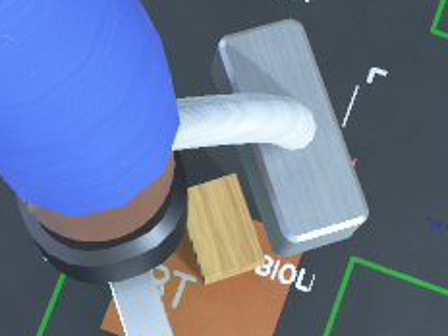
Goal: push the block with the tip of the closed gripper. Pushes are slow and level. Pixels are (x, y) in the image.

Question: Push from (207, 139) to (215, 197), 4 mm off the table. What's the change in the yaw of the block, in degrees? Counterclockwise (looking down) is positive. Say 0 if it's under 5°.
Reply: 0
